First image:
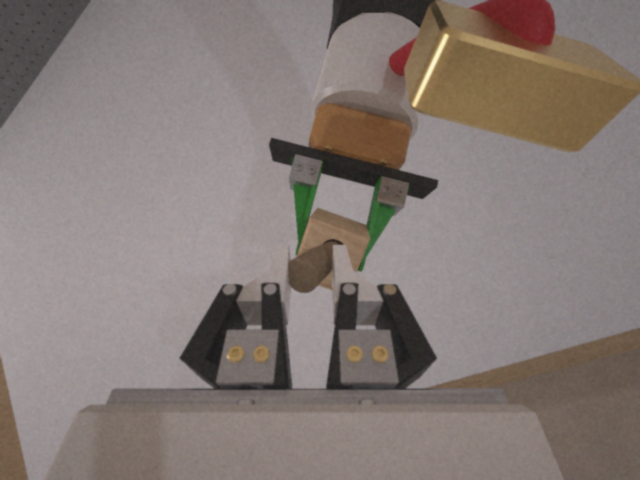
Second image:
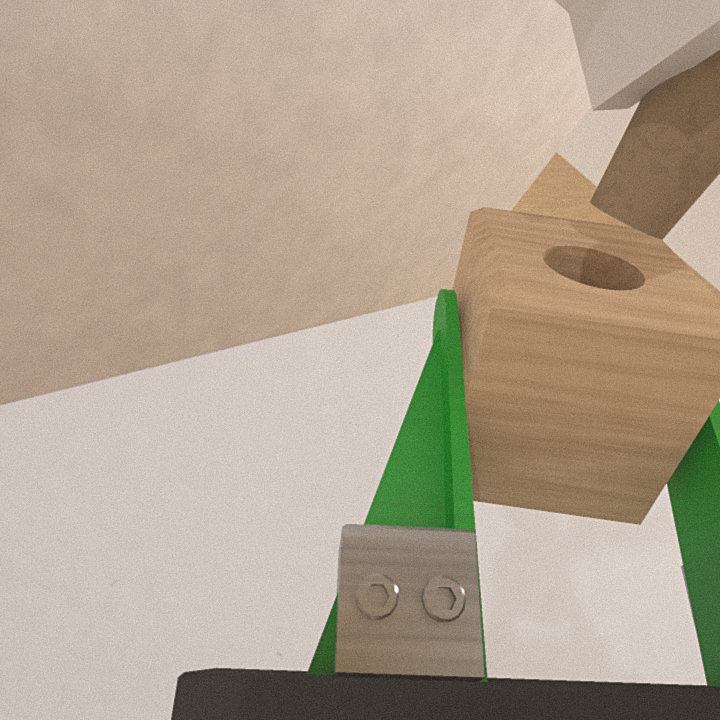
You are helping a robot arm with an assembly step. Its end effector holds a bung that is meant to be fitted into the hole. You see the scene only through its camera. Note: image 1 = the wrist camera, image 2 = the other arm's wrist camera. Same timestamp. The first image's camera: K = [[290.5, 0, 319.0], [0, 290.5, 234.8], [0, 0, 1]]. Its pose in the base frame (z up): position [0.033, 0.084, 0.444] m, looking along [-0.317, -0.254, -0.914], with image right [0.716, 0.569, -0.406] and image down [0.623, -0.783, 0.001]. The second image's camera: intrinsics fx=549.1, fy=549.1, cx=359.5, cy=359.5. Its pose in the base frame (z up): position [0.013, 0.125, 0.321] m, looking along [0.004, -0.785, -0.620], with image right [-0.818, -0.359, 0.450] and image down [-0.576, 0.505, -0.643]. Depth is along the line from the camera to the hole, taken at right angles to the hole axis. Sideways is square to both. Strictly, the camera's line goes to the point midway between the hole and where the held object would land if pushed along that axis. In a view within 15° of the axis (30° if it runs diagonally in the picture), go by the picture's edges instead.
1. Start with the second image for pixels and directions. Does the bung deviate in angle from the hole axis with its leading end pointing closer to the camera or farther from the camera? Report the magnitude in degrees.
Closer, 11°
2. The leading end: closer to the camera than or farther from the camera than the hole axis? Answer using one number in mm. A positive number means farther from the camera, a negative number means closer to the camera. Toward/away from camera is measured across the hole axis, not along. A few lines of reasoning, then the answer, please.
The second image: leading end at (625, 220), hole at (592, 266)
The first image: leading end at (332, 251), hole at (333, 252)
Let g be the gap along the axis, d the offset away from the second image's camera, and s the offset to the right in the second image
s ≈ 1.8 mm
In the second image it looks 7.1 mm out along the axis: 0.94 g + 0.35 d = 7.1
In the first image it looks -0.1 mm out along the axis: 0.3 g + 0.82 d - 0.49 s = -0.1
Solving: g = 8.3 mm, d = -2.1 mm
=> -2.1
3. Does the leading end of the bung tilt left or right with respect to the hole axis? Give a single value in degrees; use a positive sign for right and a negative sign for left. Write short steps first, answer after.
Leading end at (625, 220)
10 mm back along its center line: (672, 149)
If it were straight, that would be at (655, 145)
The difference has a component of 18.0 px right
At about 8.41 px/mm, that's 18.0 / 8.41 = 2.1 mm
Its tail end leans asin(2.1 / 10) = 12° that way, so its leading end points left
=> -12
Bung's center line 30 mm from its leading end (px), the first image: (307, 270)
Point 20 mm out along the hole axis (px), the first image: (330, 264)
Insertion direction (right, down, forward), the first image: [0.11, -0.24, 0.97]
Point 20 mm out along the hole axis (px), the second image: (646, 126)
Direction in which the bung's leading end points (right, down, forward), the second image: [-0.38, 0.79, 0.47]
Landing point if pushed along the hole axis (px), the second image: (603, 275)
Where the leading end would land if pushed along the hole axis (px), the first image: (333, 247)
